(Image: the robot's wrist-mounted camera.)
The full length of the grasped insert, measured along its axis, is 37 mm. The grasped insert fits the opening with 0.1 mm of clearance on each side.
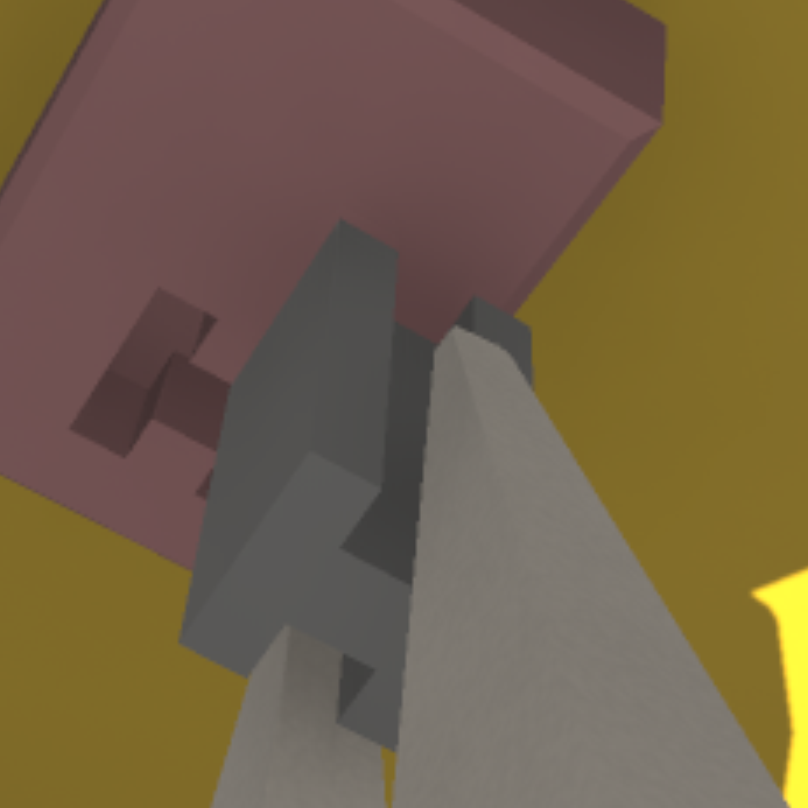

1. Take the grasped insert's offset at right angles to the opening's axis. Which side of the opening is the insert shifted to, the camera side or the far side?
The camera side, 12.4 mm.
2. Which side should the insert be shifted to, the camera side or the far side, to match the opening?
The far side, 12.4 mm.
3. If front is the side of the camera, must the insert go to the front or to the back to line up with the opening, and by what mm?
To the back, 12.4 mm.
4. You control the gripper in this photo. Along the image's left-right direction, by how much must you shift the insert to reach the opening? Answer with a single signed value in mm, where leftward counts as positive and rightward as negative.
+12.8 mm
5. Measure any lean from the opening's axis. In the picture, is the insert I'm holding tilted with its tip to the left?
Yes
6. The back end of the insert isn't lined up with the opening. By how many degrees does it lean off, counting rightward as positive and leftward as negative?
+2.7°
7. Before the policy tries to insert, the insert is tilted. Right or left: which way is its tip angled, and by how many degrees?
Left, 2.7 degrees
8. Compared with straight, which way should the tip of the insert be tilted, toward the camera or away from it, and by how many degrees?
Toward the camera, 9.3°
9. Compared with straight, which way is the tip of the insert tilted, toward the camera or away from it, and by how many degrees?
Away from the camera, 9.3°
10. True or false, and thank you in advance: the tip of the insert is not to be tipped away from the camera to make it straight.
True
